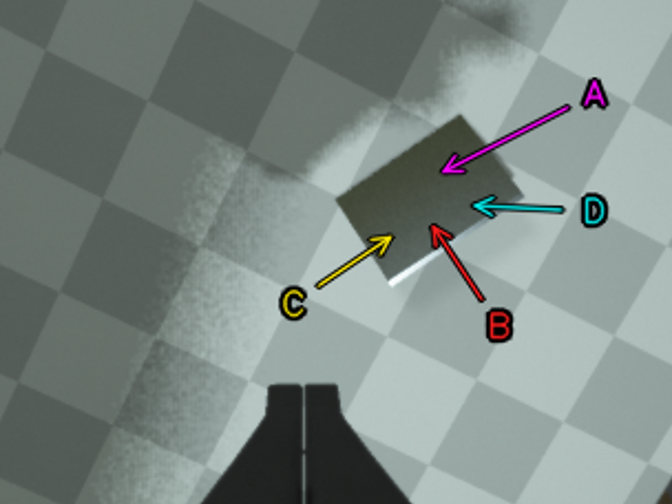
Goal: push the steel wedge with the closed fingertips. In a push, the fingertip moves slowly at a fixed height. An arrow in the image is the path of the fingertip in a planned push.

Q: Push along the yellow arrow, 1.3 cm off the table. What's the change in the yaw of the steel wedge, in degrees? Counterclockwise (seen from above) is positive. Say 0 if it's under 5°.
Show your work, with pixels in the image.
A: The push goes from [318, 285] to [390, 237].
In the image, it goes mostly right.
The center of mass is at [431, 207].
The push's line passes through the center of mass.
Pushing right, through the center of mass, slides it with almost no turn.
Answer: 0
